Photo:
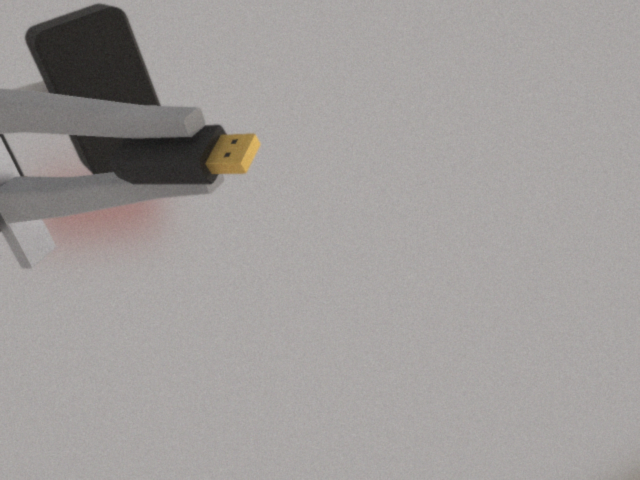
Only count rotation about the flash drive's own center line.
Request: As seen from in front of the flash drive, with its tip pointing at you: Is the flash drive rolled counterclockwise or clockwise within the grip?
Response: counterclockwise
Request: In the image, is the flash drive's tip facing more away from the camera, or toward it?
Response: toward
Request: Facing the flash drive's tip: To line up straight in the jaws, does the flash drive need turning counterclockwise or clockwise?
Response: clockwise
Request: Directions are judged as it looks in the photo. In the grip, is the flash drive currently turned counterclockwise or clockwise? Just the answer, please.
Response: counterclockwise
